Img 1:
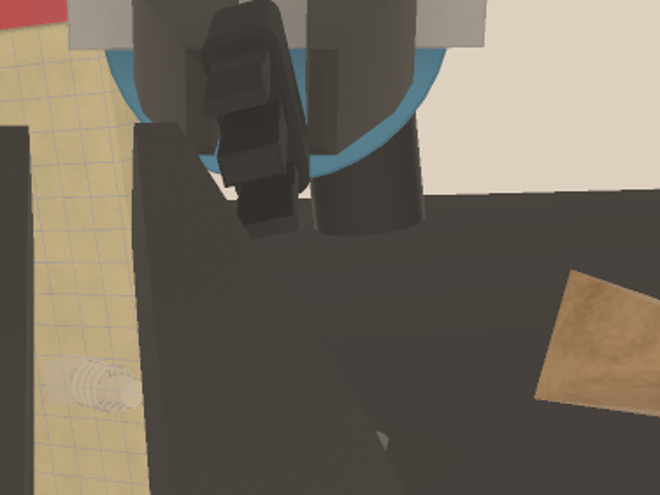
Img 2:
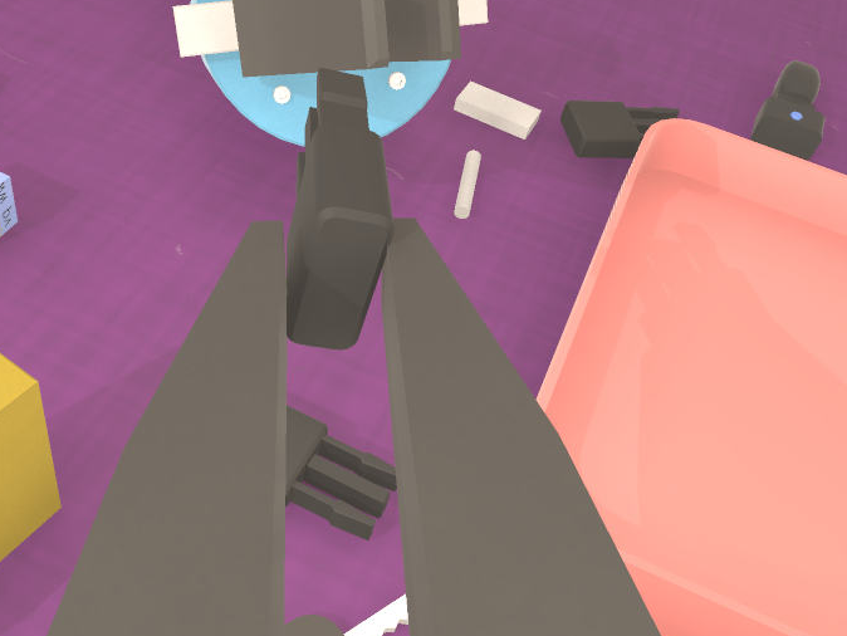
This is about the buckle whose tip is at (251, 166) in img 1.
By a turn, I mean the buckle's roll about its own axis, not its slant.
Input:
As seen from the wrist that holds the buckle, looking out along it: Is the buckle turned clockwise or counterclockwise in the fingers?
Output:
clockwise
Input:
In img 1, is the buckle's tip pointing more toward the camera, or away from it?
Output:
toward
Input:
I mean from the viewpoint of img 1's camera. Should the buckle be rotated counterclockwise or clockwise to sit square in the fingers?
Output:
clockwise
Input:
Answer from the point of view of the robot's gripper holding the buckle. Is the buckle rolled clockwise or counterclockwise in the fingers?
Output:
clockwise
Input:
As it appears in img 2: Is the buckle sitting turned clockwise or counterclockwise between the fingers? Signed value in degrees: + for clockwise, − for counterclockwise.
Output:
14
